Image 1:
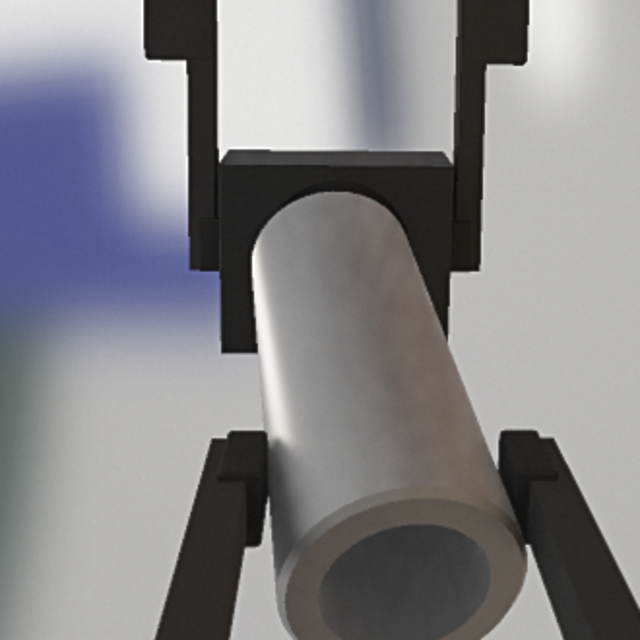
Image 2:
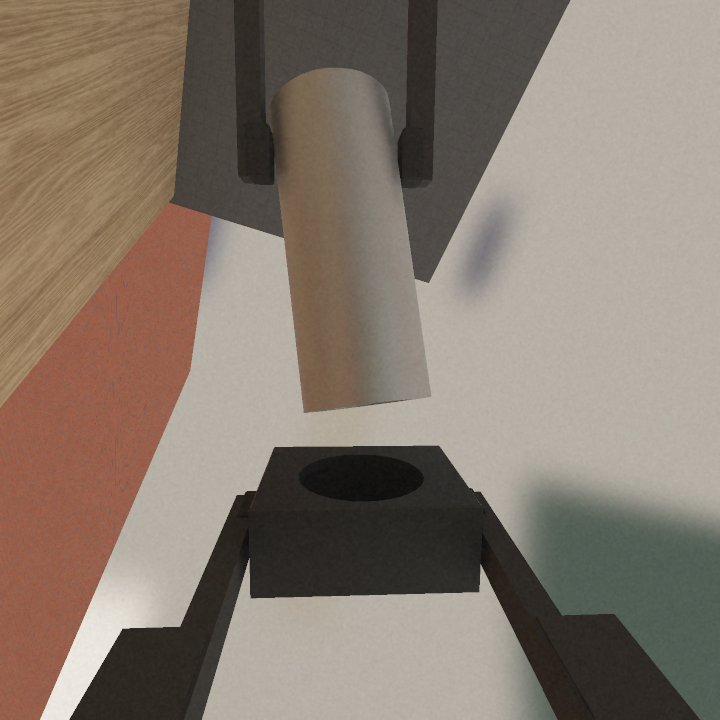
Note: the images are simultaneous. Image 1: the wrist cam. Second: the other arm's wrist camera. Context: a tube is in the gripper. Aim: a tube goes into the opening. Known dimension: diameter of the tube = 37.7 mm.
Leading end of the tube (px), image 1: [331, 262]
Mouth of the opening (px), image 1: [337, 251]
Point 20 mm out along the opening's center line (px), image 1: [337, 273]
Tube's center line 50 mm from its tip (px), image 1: [361, 396]
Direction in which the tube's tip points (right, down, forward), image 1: [-0.15, -0.42, 0.89]
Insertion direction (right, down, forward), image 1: [-0.04, -0.19, 0.98]
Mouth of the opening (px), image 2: [361, 474]
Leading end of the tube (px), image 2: [367, 404]
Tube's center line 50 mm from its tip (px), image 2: [346, 242]
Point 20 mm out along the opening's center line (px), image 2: [361, 411]
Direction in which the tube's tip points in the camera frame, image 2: [0.13, 0.99, -0.11]
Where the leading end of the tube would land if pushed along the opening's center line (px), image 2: [366, 479]
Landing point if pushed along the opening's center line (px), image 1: [331, 237]
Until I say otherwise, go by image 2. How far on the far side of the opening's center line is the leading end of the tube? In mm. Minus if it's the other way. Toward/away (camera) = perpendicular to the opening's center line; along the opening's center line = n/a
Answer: -3.6
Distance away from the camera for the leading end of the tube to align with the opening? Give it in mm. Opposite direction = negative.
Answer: 3.6
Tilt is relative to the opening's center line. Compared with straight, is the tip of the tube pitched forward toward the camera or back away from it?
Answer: The tip is pitched forward toward the camera.
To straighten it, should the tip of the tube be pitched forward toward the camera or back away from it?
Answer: The tip should be pitched back away from the camera.
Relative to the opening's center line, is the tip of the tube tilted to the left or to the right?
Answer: Right
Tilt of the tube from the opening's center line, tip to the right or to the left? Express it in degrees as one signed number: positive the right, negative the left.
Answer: 7.9
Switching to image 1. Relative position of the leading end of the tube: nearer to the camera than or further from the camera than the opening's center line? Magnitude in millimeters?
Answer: Nearer, 3.7 mm
